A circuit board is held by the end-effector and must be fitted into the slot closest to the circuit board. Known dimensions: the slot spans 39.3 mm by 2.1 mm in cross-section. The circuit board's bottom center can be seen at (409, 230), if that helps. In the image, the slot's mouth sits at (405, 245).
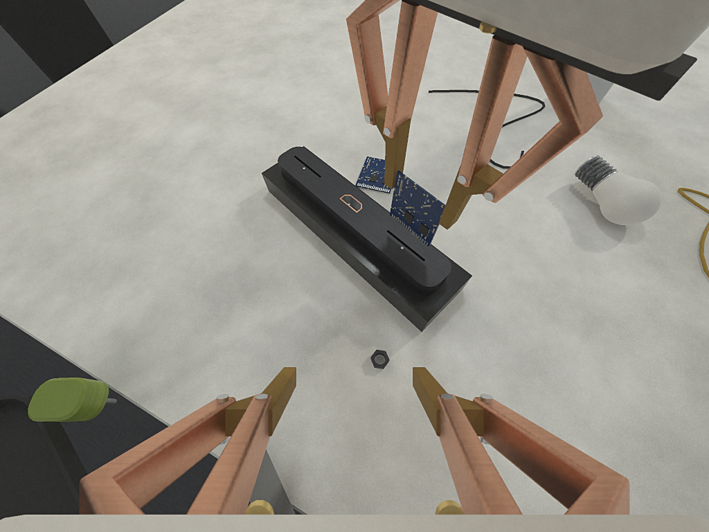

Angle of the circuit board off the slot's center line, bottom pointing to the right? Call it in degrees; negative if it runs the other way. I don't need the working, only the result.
-2
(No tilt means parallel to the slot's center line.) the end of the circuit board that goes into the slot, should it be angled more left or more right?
right
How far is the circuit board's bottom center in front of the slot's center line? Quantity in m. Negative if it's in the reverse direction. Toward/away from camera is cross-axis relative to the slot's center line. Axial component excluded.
-0.0030
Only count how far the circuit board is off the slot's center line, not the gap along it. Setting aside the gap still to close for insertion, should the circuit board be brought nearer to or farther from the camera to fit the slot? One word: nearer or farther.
nearer
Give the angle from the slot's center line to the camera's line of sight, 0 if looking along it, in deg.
33
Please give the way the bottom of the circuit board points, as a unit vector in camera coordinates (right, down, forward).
[0.01, 0.43, 0.90]
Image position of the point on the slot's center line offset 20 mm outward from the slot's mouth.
(408, 230)
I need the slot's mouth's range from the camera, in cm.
23.7 cm
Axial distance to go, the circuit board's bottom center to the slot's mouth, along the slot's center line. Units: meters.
0.0166 m
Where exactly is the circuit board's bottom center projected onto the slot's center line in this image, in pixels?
(408, 233)
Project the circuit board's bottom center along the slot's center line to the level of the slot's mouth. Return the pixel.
(406, 242)
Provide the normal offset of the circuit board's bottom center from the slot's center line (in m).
0.0030
